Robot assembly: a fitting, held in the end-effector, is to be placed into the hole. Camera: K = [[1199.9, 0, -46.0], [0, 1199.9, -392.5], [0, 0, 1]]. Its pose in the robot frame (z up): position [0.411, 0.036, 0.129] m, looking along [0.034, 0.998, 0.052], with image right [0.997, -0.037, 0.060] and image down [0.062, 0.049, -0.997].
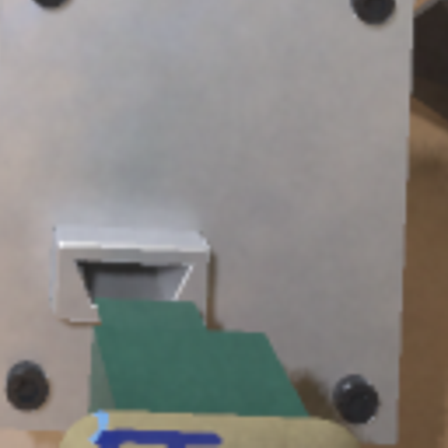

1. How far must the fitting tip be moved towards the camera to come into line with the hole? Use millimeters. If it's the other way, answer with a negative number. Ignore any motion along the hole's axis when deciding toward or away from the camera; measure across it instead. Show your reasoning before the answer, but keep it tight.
Leading end at [143, 315], hole at [132, 285]
Gap along the axis ≈ 6.6 mm
Pushed straight in, it lands at [132, 285]
Its miss has a component of 0.0 px nearer to the camera
Scale that way ≈ 8.57 px/mm
Offset = 0.0 / 8.57 = 0.0 mm
=> 0.0
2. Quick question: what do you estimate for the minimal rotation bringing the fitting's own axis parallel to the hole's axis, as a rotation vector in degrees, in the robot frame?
[0, 0, 0]
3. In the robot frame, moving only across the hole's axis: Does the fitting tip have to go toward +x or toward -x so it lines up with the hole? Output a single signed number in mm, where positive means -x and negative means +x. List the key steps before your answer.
Move to the right ≈ 0.0 mm, along [0.92, 0.00, 0.40]
Move further from the camera ≈ 0.0 mm, along [0.40, 0.00, -0.92]
x: 0.0 × 0.92 + 0.0 × 0.4 = 0.0 mm
=> 0.0
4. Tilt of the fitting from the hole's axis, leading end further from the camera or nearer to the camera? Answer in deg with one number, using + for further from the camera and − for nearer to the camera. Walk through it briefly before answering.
Leading end at [143, 315]
20 mm back along its center line: [183, 426]
If it were straight, that would be at [183, 426]
The difference has a component of 0.0 px nearer to the camera
At about 10.56 px/mm, that's 0.0 / 10.56 = 0.0 mm
Its back end leans asin(0.0 / 20) = 0° that way
=> 0
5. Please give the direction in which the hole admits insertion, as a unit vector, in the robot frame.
[0.00, 1.00, 0.00]
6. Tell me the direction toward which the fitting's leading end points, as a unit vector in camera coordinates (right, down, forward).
[-0.04, 0.05, 1.00]
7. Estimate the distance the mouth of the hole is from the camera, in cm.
16.5 cm
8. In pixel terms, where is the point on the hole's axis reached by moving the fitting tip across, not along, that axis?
[143, 315]
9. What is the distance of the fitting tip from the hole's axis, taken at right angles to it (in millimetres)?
0.0
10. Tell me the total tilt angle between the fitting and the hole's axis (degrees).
0
